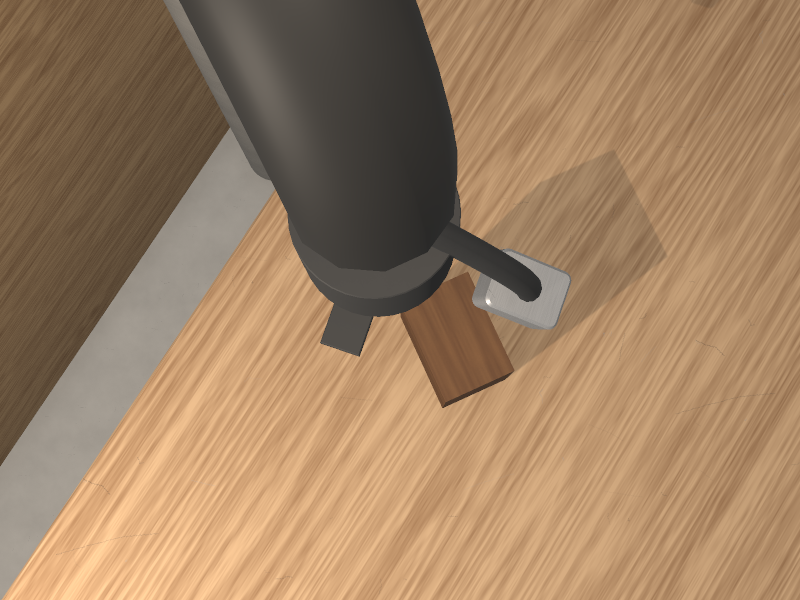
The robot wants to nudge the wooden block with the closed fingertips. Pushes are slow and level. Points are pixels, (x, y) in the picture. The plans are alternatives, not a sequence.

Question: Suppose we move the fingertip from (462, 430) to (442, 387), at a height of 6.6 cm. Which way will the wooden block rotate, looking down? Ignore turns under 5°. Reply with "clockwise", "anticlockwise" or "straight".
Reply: clockwise

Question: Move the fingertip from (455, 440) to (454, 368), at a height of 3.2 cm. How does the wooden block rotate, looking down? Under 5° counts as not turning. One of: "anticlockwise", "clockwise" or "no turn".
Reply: no turn

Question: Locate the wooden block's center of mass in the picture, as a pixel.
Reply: (454, 342)

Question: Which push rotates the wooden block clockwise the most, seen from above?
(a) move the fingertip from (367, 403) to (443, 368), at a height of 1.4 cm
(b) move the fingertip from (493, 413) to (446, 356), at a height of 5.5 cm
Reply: (b)
